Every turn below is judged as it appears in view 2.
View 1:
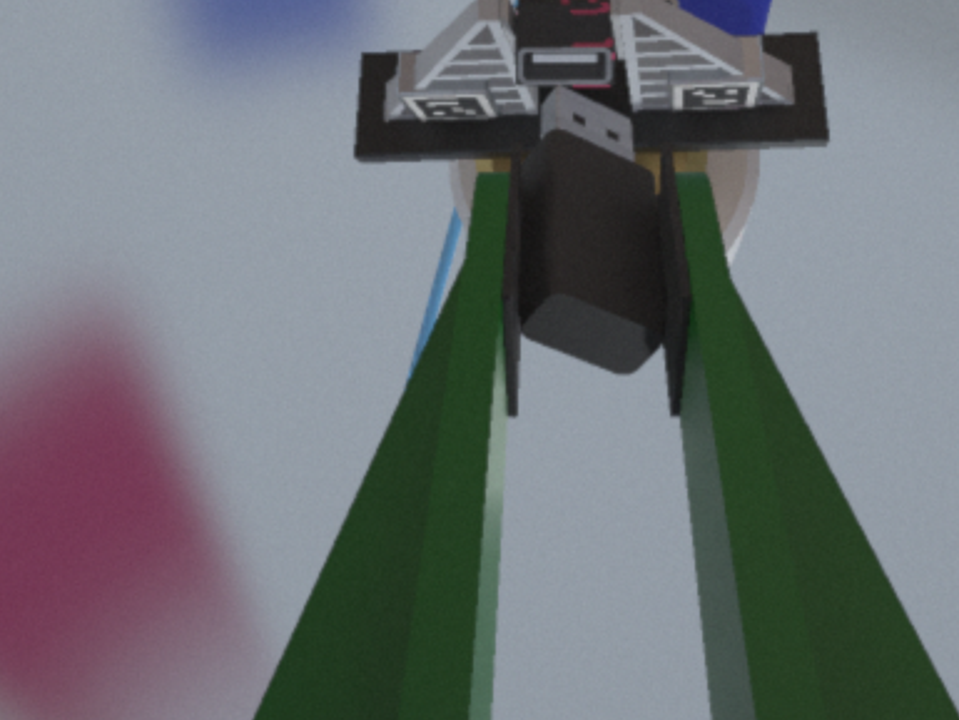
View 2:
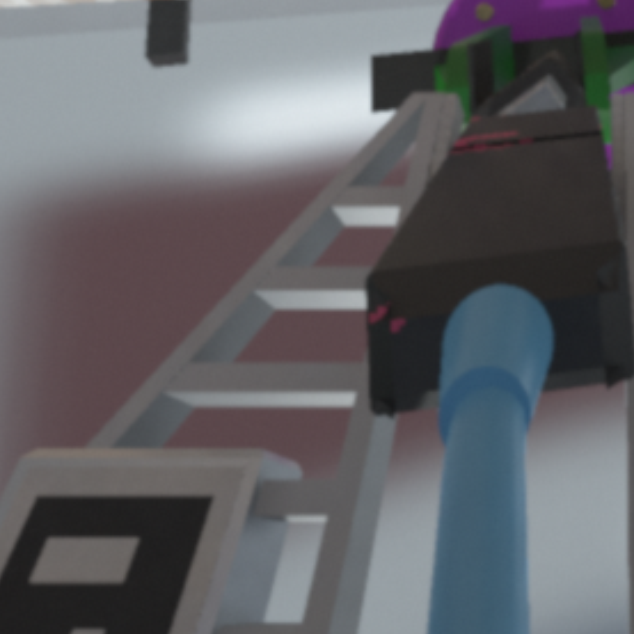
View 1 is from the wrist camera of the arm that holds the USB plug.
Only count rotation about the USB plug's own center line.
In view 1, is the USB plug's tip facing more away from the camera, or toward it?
Away
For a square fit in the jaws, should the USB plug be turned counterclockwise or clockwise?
Clockwise
